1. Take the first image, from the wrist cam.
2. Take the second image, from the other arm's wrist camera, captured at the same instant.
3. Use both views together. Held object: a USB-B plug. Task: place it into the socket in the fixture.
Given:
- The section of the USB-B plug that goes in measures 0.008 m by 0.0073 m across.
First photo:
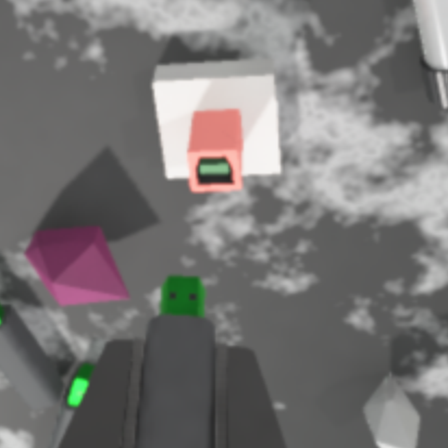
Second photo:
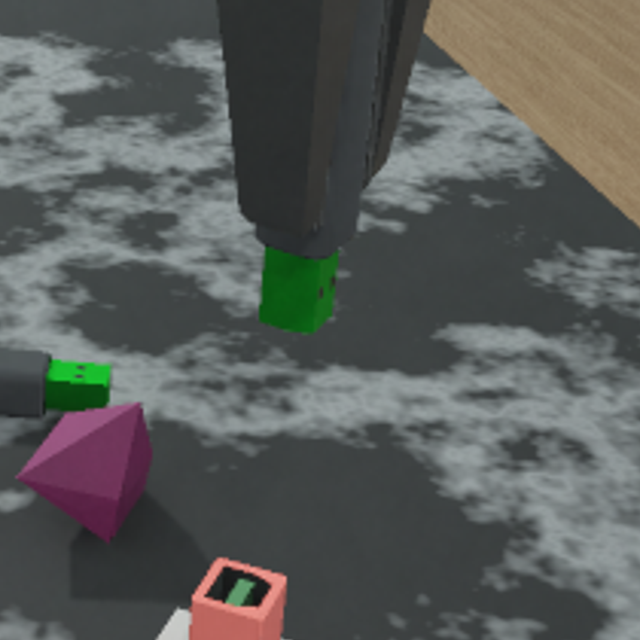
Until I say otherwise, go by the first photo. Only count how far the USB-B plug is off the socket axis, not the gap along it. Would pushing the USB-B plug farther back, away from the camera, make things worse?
No

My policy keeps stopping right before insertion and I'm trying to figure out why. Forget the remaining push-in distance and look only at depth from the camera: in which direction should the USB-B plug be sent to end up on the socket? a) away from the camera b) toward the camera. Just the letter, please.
a

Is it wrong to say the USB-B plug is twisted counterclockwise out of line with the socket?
Yes

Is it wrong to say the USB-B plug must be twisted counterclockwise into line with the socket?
No

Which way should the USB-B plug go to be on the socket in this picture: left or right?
right

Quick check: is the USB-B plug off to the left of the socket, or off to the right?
It's off to the left.

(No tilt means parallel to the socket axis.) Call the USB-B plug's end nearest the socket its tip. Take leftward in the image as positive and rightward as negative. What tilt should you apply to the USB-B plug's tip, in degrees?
-3°

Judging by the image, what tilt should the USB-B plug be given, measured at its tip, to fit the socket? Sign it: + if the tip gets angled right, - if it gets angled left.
3°

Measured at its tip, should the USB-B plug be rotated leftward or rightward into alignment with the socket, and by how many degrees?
Rightward, 3°
